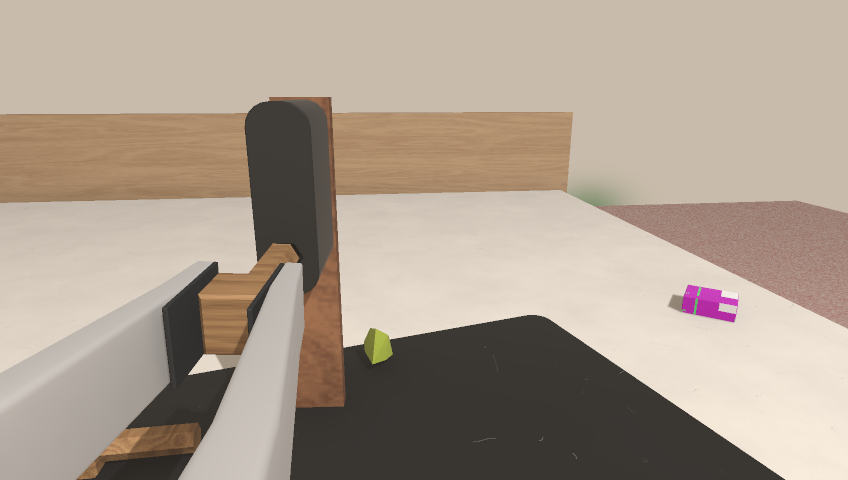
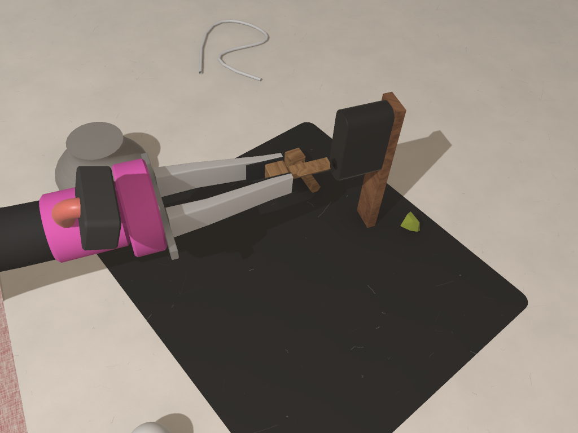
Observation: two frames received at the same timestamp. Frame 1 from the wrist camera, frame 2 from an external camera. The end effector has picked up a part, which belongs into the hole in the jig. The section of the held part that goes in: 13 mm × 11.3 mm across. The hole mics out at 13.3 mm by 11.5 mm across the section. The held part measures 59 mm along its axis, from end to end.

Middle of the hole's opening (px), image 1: (286, 257)
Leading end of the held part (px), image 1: (282, 257)
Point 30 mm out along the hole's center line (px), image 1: (267, 284)
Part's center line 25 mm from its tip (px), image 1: (265, 281)
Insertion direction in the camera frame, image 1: [-0.04, -0.28, 0.96]
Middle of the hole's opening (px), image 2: (334, 163)
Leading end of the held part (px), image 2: (327, 163)
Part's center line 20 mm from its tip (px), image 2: (307, 168)
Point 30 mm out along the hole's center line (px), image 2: (304, 170)
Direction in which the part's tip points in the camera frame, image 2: [0.93, -0.25, 0.25]
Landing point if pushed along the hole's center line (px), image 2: (335, 161)
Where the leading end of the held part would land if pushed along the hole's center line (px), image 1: (286, 251)

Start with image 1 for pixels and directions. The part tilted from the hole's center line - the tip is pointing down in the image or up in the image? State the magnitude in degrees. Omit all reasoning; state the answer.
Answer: 1 deg up

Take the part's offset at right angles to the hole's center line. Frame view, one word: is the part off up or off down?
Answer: up

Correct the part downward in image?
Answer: Yes

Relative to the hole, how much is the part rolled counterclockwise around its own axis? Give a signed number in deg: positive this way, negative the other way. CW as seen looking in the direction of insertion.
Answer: -2
